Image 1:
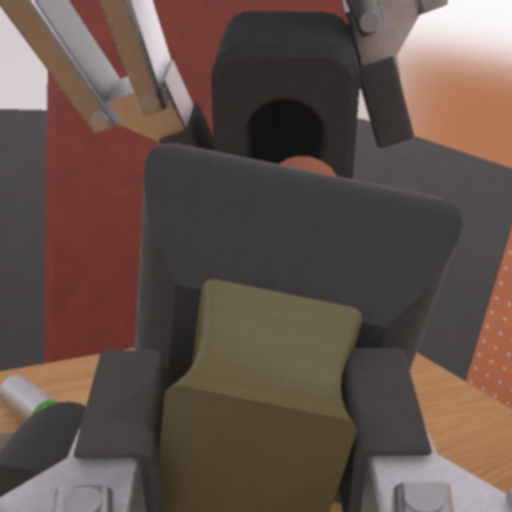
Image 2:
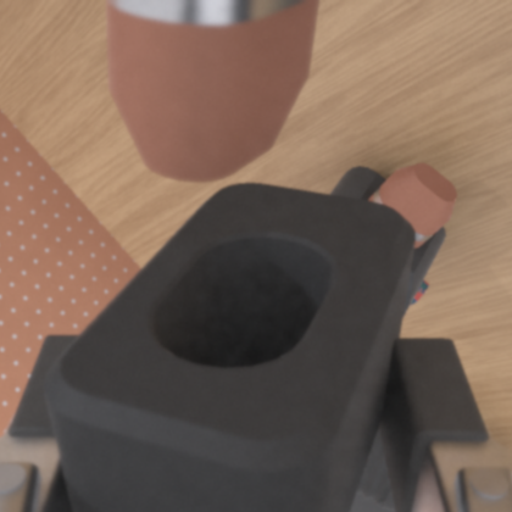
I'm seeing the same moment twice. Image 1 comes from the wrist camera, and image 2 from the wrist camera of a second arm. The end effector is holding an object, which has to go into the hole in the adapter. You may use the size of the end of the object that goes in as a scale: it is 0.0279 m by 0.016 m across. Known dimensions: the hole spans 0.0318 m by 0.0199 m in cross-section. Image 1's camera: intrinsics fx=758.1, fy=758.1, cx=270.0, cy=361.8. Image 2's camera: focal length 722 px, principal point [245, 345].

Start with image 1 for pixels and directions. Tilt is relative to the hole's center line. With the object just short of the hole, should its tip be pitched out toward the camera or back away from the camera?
Back away from the camera
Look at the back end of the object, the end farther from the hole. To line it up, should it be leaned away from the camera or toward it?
Toward it
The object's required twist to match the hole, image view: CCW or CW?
CCW
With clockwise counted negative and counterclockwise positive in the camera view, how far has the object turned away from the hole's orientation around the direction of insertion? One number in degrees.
-9°
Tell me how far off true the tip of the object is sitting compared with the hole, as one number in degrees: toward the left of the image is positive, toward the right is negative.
-5°
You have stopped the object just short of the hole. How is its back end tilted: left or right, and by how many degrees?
Left, 5°
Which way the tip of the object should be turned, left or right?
It should be turned to the left.
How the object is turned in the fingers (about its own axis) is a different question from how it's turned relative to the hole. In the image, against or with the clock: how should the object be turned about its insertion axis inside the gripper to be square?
against the clock
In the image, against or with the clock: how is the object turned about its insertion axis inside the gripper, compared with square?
with the clock
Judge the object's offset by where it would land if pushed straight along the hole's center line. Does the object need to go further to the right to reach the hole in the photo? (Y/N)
N
